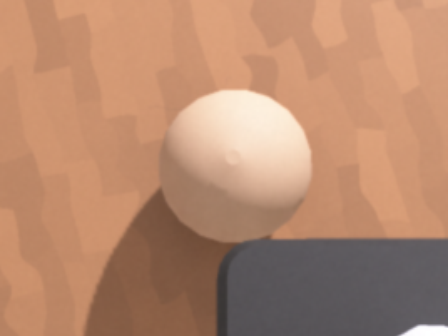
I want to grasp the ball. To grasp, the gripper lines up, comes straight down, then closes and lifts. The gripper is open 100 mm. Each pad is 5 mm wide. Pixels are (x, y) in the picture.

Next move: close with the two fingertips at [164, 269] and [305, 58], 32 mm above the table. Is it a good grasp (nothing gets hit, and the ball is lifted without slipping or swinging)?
Yes
